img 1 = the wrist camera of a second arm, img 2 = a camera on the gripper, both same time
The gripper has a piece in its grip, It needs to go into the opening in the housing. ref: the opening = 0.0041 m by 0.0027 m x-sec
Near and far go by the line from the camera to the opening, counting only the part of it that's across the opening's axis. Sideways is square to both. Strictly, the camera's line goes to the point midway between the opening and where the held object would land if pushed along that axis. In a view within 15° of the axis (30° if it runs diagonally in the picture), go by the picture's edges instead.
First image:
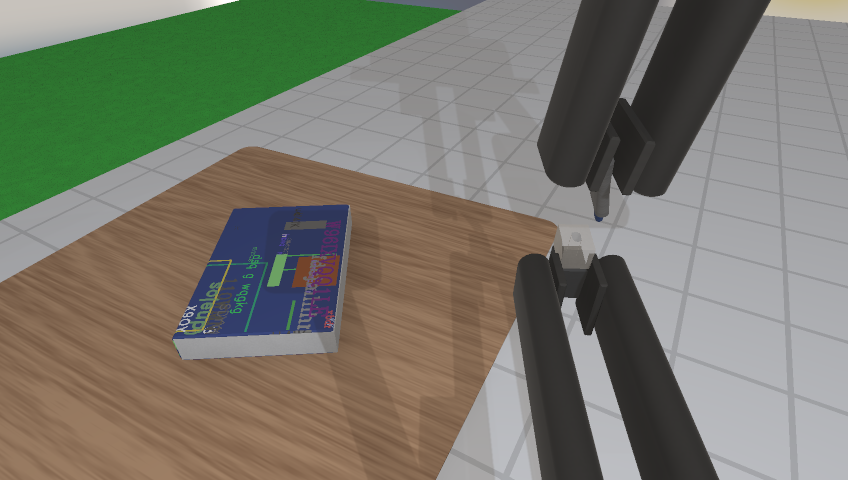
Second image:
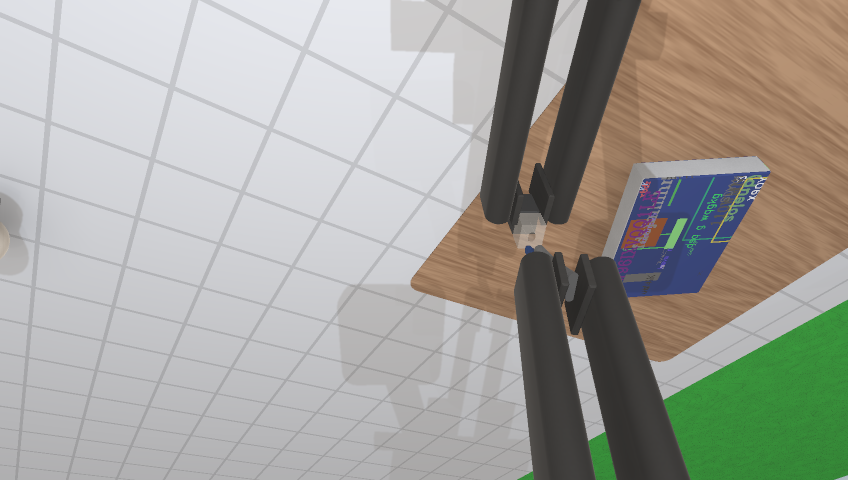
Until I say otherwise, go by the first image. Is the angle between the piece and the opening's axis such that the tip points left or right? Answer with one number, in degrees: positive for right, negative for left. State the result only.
8

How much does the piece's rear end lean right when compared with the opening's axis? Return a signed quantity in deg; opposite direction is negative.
-8

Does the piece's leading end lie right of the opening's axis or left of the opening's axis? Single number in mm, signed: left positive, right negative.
-4.0

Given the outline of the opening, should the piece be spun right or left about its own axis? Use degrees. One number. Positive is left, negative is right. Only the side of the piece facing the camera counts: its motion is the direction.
0

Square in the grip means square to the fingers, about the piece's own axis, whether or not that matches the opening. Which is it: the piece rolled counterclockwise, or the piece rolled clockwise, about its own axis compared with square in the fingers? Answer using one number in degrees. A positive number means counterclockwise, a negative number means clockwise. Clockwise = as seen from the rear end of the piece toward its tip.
3

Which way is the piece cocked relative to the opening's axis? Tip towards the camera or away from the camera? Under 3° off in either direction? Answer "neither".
away

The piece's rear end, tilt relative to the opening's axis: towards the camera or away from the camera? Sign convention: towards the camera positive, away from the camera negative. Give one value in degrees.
15
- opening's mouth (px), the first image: [576, 236]
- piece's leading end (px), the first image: [598, 217]
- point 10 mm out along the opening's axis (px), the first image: [584, 212]
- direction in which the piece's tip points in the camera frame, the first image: [0.25, 0.53, 0.81]
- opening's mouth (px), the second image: [531, 236]
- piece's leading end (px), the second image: [527, 249]
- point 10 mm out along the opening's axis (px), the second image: [538, 253]
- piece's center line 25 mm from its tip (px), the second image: [566, 283]
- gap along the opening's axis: 8.6 mm
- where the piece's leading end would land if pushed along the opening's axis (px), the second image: [521, 235]
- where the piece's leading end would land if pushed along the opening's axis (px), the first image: [590, 239]

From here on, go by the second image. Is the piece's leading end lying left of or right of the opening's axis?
left

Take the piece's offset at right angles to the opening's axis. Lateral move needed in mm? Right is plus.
3.2 mm
